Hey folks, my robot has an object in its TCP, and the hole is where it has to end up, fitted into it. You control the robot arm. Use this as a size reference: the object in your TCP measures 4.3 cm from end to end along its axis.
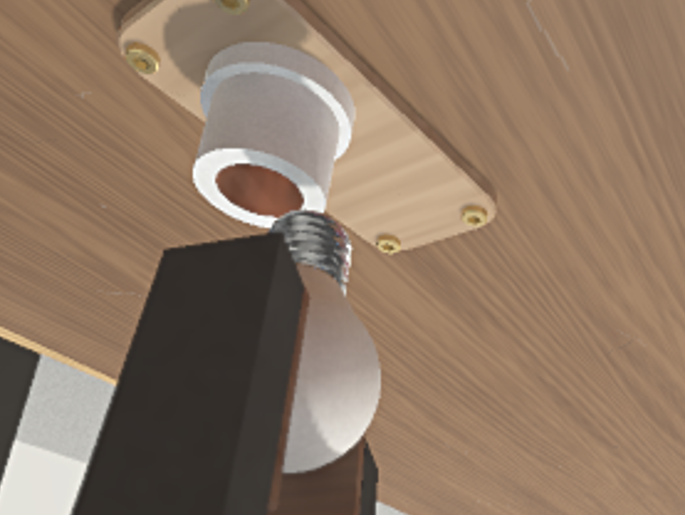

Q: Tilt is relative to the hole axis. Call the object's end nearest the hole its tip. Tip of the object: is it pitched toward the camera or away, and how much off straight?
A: Away, 22°
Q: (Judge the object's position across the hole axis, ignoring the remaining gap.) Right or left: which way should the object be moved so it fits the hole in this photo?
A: left
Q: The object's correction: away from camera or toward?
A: Away from the camera.
